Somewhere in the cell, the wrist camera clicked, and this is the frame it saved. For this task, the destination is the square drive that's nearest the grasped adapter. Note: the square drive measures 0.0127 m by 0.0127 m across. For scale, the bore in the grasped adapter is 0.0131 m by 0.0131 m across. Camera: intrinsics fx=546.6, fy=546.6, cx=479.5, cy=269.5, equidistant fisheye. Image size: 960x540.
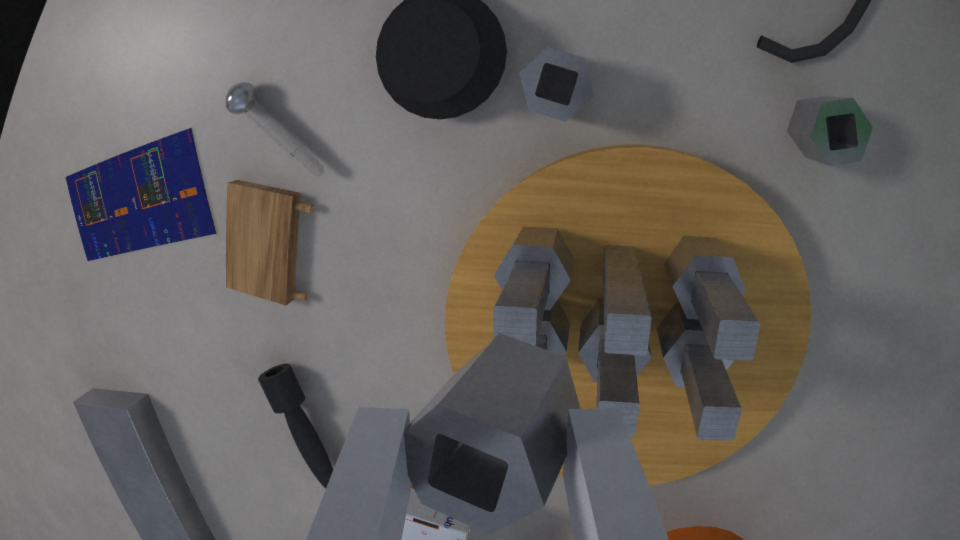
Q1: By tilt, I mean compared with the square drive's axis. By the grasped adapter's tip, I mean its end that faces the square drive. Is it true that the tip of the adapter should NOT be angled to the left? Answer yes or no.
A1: no
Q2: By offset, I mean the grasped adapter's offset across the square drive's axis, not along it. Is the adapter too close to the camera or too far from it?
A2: Too close
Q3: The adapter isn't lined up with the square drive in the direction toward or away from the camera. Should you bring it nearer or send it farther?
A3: Farther
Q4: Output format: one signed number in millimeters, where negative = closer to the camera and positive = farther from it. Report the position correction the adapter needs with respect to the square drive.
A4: 8
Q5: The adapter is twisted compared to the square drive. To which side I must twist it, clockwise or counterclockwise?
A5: Counterclockwise
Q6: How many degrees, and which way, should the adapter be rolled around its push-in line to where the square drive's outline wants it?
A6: 12° counterclockwise.
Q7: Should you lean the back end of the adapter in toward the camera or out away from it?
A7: toward
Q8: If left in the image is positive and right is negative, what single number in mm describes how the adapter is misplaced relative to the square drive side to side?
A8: -6 mm
